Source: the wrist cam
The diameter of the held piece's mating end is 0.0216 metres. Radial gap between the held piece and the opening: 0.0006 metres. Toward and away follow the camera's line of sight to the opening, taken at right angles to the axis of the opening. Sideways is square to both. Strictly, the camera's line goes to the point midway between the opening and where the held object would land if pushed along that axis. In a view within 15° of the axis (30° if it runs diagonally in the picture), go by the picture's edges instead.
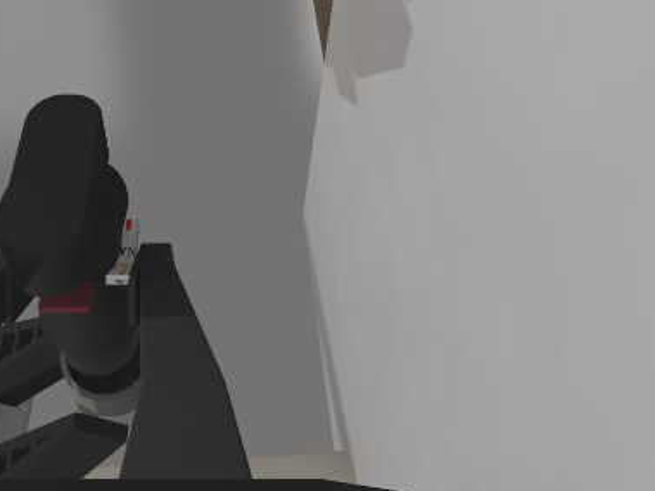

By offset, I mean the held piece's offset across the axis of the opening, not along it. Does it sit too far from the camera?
Yes.
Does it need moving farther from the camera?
No.
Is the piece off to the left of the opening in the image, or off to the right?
It's off to the left.
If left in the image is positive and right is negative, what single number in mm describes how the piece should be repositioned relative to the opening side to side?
-0.9 mm
